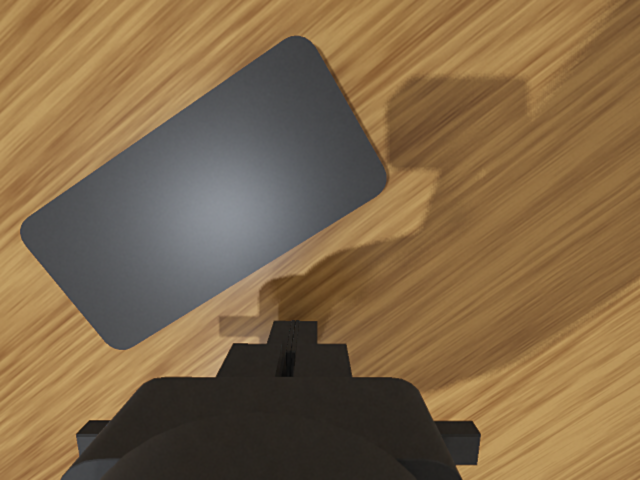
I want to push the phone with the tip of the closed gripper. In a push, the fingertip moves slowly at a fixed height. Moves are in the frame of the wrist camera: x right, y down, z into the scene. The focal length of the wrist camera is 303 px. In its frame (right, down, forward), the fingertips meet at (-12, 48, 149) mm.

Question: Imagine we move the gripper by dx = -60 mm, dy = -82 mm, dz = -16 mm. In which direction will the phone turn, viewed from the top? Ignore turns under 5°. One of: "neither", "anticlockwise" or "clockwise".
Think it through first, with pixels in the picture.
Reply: The push goes from (295, 336) to (155, 162).
In the picture, it goes mostly up.
The center of mass is at (205, 206).
The push's line passes left of the center of mass.
Pushing up, left of the center of mass, turns it clockwise.
Answer: clockwise
